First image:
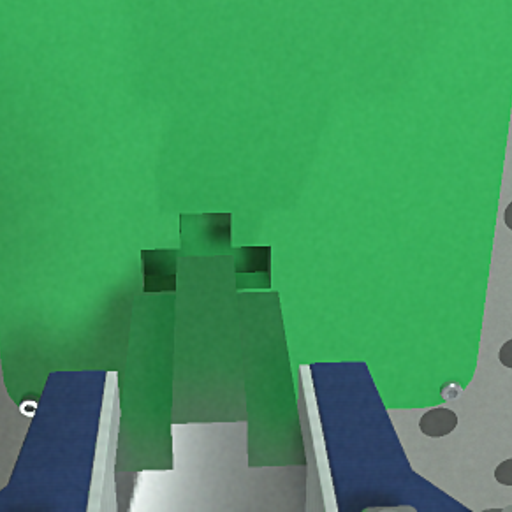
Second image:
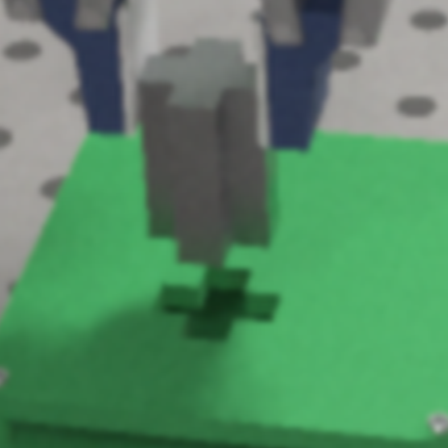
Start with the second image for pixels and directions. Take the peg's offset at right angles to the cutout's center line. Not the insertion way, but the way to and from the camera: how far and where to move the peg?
2.0 mm closer to the camera
